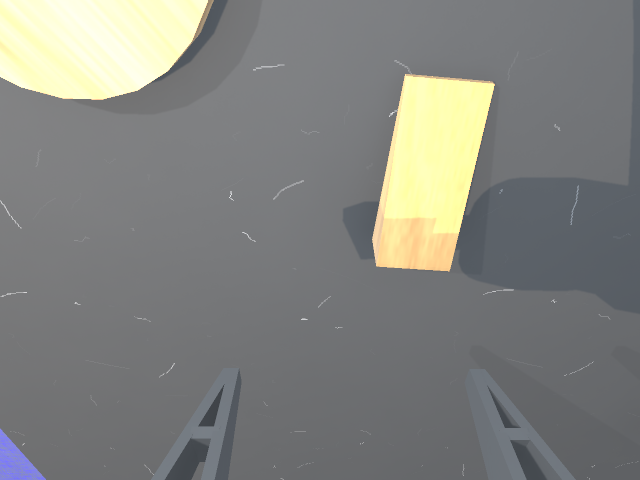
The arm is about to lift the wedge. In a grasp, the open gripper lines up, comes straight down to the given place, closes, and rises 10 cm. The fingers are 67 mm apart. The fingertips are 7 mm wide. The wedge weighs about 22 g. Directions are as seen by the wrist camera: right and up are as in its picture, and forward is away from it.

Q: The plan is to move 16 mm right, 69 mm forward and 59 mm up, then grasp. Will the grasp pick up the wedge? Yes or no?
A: No

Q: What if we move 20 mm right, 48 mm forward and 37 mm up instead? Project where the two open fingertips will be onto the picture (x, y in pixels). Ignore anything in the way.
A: [311, 246] and [475, 247]

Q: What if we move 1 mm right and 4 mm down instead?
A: [243, 387] and [470, 388]

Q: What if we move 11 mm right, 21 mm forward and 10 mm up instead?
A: [283, 327] and [477, 328]

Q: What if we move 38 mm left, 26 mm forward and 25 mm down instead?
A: [149, 421] and [336, 422]
